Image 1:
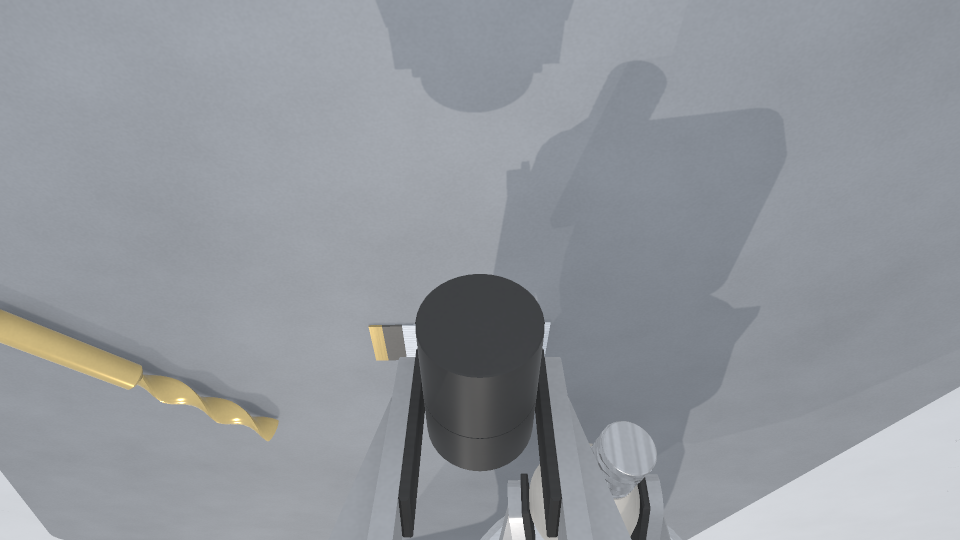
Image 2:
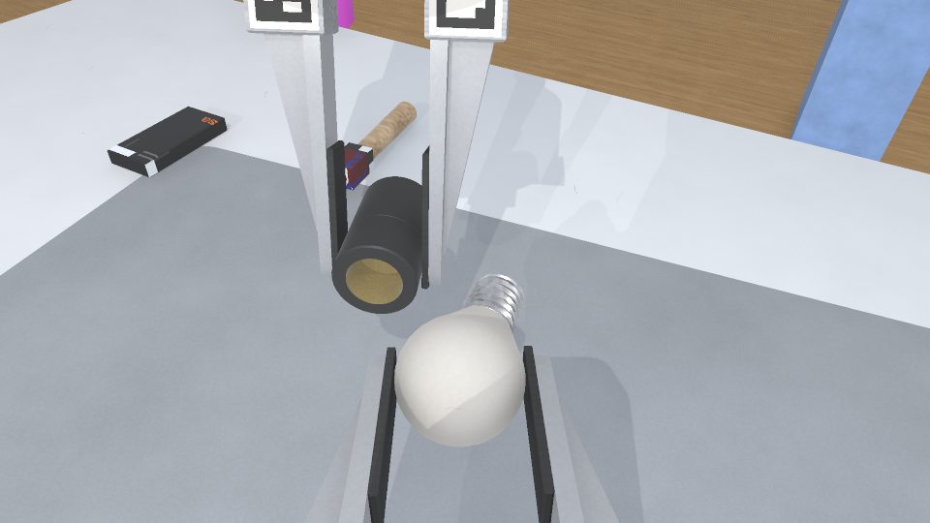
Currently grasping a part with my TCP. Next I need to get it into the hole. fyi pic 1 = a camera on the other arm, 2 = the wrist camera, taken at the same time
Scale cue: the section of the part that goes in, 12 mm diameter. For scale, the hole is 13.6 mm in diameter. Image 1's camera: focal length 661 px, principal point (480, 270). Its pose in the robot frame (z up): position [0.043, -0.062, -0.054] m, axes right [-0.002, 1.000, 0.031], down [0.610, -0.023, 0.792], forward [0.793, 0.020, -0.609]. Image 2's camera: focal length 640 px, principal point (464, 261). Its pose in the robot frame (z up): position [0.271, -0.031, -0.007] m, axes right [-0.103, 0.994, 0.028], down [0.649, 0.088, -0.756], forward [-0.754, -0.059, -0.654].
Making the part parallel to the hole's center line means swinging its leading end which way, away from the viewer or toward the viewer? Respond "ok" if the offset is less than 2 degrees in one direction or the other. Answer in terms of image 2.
away

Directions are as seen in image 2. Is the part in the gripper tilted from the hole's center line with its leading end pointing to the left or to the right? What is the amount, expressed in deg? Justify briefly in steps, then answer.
Leading end at (500, 293)
30 mm back along its center line: (454, 390)
If it were straight, that would be at (490, 396)
The difference has a component of 36.2 px to the left
At about 5.37 px/mm, that's 36.2 / 5.37 = 6.7 mm
Its back end leans asin(6.7 / 30) = 13° that way, so its leading end points to the right
Answer: right, 13 degrees

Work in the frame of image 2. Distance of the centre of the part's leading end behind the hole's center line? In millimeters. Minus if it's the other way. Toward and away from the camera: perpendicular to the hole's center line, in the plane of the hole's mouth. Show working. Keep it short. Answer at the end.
Image 2: leading end at (500, 293), hole at (374, 282)
Image 1: leading end at (630, 446), hole at (479, 422)
Let g be the gap along the axis, d the offset away from image 2's camera, and s the offset to the right in image 2
s ≈ 28.5 mm
In image 2 it looks -6.4 mm out along the axis: 0.65 g + 0.75 d - 0.11 s = -6.4
In image 1 it looks 4.7 mm out along the axis: 0.48 g - 0.86 d - 0.17 s = 4.7
Solving: g = 4.7 mm, d = -8.5 mm
Answer: -8.5

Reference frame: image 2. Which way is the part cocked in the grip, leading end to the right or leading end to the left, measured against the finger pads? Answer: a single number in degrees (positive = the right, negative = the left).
+20

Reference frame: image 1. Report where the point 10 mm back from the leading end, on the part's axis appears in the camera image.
(611, 468)

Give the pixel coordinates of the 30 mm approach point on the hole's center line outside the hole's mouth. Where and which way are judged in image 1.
(479, 486)

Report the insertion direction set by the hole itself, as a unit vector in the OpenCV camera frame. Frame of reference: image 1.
[0.00, -0.66, -0.75]

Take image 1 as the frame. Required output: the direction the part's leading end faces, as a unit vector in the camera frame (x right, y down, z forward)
[0.23, -0.64, -0.73]

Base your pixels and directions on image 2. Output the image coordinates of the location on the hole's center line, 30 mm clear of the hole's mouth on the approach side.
(341, 376)

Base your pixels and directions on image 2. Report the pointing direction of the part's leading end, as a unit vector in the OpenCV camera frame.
[0.33, -0.57, 0.76]

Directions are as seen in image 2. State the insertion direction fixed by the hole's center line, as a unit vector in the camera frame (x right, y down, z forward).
[0.10, -0.59, 0.80]

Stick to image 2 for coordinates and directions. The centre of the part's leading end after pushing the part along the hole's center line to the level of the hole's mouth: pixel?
(501, 280)

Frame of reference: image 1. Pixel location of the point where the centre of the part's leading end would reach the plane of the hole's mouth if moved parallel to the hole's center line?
(634, 435)
